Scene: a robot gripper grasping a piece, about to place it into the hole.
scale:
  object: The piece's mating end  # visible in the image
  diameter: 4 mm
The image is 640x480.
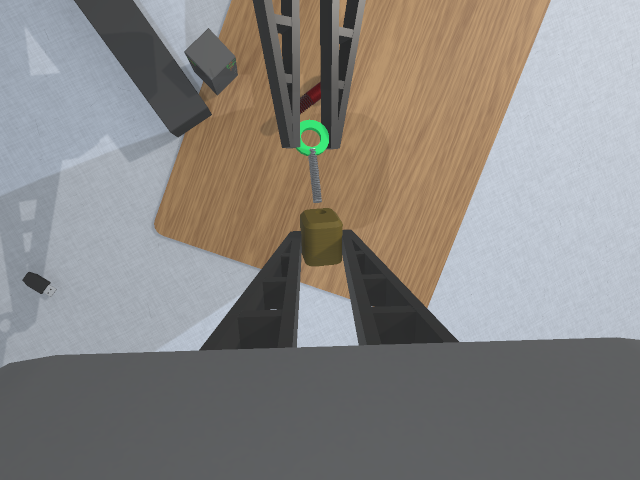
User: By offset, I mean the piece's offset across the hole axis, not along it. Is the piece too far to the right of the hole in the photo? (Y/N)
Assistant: N
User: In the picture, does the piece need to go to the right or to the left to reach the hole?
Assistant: It needs to go to the right.
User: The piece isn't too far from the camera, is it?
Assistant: Yes, it is.
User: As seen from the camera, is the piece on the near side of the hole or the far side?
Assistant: far
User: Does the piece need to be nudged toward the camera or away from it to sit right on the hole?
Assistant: Toward it
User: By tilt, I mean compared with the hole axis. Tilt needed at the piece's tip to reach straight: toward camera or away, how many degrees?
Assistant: Away, 33°
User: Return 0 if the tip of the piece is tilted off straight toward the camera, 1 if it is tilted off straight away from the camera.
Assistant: 0
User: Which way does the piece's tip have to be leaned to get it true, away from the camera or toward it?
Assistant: Away
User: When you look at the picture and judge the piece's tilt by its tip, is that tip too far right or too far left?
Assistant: The tip is too far right.
